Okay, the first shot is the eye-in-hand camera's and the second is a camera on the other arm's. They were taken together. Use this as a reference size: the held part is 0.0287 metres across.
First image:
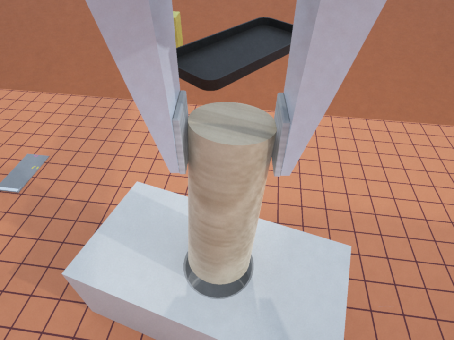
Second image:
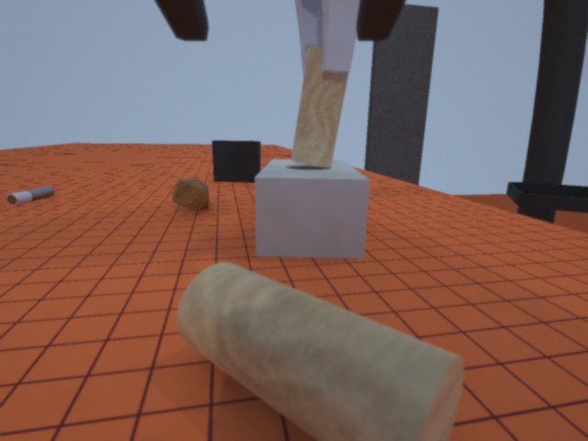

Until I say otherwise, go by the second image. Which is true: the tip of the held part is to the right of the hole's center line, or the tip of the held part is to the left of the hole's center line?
right
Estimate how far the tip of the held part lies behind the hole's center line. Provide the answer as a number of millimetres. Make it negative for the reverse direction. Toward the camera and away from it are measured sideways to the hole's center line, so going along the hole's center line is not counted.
0.6
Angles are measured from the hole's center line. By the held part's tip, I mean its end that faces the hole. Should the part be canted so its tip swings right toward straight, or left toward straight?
Right
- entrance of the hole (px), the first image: (218, 263)
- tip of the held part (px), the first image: (219, 256)
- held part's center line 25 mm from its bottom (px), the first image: (222, 219)
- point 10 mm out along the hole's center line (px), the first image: (218, 252)
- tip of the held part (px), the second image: (311, 163)
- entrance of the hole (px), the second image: (308, 167)
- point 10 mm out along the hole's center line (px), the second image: (308, 152)
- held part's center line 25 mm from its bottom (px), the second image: (317, 126)
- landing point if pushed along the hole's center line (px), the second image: (311, 167)
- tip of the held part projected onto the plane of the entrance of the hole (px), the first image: (219, 259)
